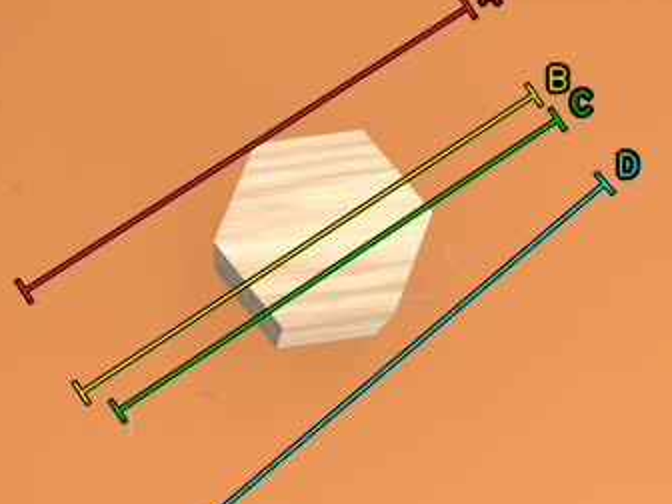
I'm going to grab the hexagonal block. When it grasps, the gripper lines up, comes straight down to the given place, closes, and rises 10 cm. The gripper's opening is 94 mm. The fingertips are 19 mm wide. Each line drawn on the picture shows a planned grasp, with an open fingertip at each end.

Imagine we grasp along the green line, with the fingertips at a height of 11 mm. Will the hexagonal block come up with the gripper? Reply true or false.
true
